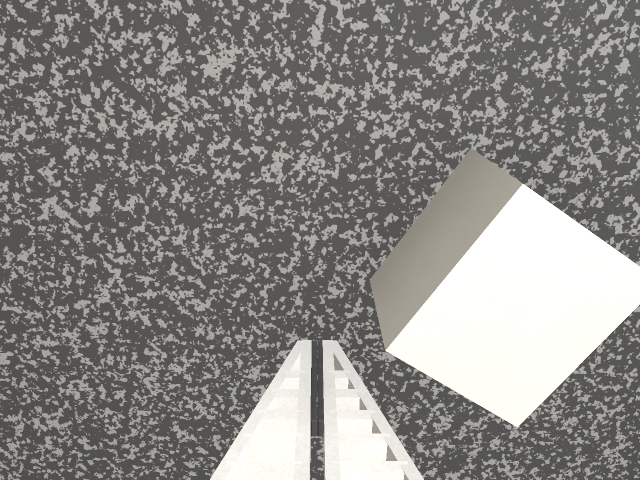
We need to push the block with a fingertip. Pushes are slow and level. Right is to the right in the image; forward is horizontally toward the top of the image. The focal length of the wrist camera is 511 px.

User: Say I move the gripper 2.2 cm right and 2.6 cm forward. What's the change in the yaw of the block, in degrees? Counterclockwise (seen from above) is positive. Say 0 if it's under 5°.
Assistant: -13

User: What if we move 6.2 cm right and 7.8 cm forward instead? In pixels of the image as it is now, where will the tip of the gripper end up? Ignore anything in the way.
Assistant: (559, 84)
